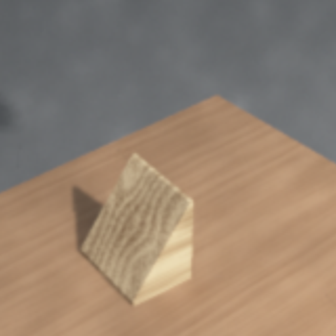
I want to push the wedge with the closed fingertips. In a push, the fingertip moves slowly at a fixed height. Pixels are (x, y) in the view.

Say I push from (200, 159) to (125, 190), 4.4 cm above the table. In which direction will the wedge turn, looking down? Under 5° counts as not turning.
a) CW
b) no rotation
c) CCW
c
